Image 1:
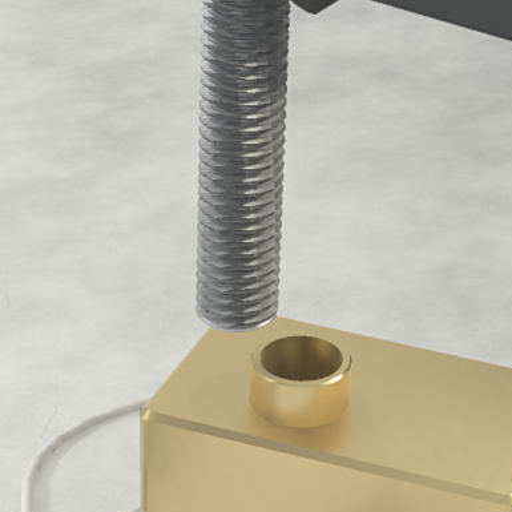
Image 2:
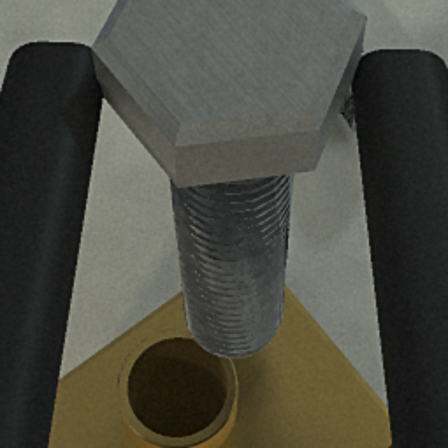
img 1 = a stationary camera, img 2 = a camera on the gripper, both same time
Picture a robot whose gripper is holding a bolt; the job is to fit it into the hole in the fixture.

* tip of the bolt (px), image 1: (237, 312)
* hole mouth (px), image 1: (301, 358)
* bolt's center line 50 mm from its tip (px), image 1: (242, 126)
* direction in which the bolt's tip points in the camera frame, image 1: [-0.10, 0.88, 0.46]
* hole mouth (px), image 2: (177, 386)
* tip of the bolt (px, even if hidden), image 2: (233, 312)
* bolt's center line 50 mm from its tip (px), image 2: (232, 207)
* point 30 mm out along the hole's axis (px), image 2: (172, 337)
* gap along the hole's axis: 10.6 mm
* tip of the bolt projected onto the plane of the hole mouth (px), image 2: (232, 330)
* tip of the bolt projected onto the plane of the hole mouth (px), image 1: (236, 349)
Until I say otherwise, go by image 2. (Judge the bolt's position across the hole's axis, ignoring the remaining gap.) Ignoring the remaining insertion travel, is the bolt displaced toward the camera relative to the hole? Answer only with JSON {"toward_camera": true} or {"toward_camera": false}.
{"toward_camera": false}
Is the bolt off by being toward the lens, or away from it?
Away from the lens, 11.2 mm.
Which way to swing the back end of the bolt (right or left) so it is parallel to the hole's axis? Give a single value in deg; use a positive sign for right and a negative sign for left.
1
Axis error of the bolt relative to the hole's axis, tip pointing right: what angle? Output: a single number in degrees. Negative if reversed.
1
